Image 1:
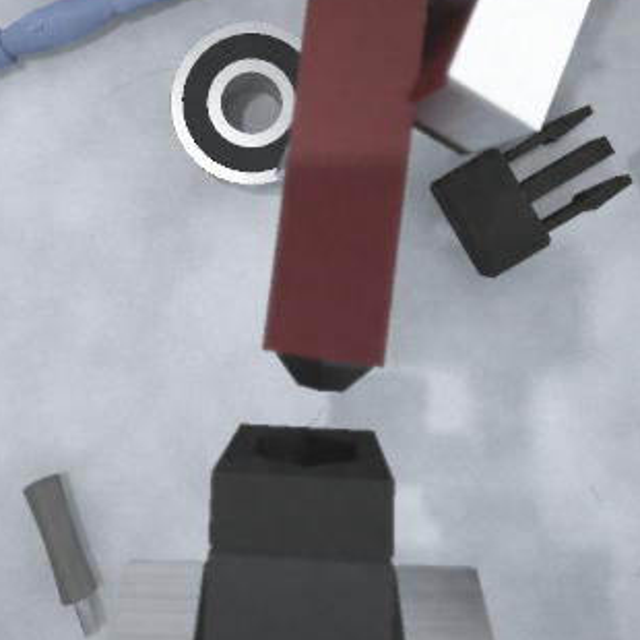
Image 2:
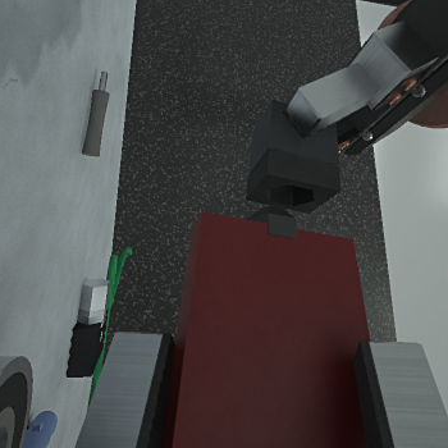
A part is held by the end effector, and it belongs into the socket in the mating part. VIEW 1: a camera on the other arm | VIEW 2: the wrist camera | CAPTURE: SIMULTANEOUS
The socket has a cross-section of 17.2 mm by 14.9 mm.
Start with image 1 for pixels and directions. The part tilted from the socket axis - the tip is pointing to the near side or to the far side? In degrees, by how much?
Far side, 1.9°

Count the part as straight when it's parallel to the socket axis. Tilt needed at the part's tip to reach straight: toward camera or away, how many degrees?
Toward, 1.9°

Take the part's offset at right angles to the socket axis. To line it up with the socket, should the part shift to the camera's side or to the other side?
the camera's side

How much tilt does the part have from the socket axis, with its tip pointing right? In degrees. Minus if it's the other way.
-5.5

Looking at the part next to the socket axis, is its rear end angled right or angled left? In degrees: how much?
Right, 5.5°

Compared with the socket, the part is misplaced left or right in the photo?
Right

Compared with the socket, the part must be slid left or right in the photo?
Left
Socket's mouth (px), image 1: [304, 447]
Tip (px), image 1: [321, 386]
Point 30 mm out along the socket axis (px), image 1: [311, 235]
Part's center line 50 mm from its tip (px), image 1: [360, 69]
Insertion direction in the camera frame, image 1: [-0.04, 1.00, -0.08]
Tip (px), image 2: [271, 211]
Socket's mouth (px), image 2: [290, 195]
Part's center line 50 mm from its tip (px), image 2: [275, 428]
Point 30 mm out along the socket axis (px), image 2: [288, 296]
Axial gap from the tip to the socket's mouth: 7.5 mm
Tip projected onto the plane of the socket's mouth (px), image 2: [273, 189]
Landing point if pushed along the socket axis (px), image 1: [319, 435]

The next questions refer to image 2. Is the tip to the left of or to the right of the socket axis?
Left

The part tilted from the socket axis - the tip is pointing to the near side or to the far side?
Far side
